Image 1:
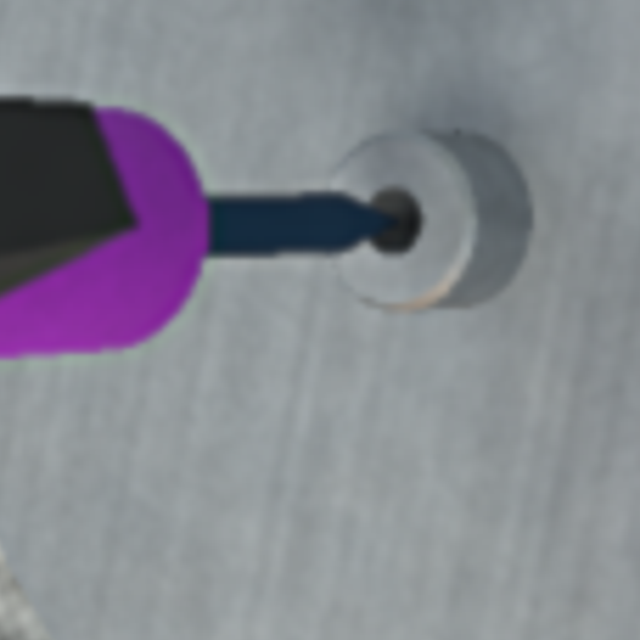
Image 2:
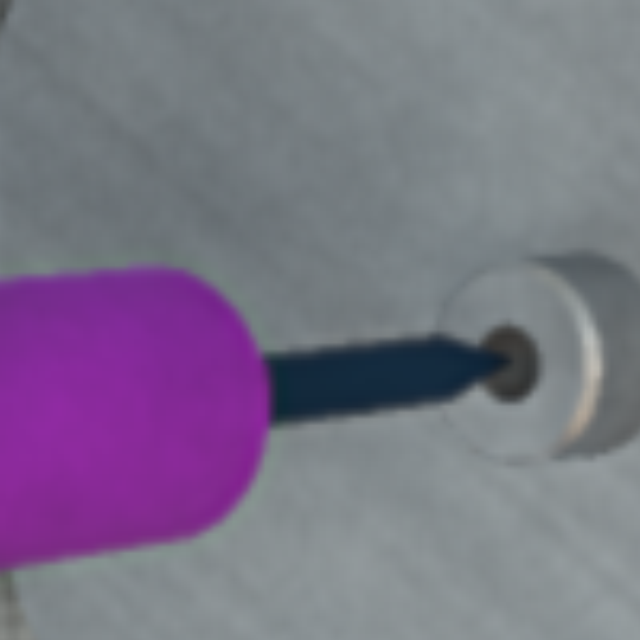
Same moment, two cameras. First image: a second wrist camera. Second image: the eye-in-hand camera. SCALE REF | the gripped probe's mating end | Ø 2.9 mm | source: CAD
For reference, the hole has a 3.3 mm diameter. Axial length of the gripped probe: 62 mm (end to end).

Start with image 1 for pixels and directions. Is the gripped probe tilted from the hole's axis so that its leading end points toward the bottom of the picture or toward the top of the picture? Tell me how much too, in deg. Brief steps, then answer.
Leading end at (394, 221)
10 mm back along its center line: (261, 225)
If it were straight, that would be at (261, 225)
The difference has a component of 0.2 px toward the top of the picture
At about 22.59 px/mm, that's 0.2 / 22.59 = 0.0 mm
Its rear end leans asin(0.0 / 10) = 0° that way
So: 0°
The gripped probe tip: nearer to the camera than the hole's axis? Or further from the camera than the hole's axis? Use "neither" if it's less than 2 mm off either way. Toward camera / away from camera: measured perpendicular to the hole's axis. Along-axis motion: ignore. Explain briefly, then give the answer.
Image 1: leading end at (394, 221), hole at (393, 221)
Image 2: leading end at (507, 360), hole at (508, 364)
Let g be the gap along the axis, d the offset away from image 1's camera, and s the offset downward in image 1
s ≈ 0.0 mm
In image 1 it looks -0.1 mm out along the axis: 0.57 g + 0.82 d = -0.1
In image 2 it looks -0.1 mm across the axis (down is positive): 0.87 d + 0.49 s = -0.1
Solving: g = 0.0 mm, d = -0.1 mm
So: neither
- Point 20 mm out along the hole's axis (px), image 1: (112, 229)
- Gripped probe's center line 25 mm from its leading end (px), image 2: (70, 415)
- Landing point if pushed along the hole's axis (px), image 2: (509, 360)
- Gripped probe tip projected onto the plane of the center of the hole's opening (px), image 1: (396, 221)
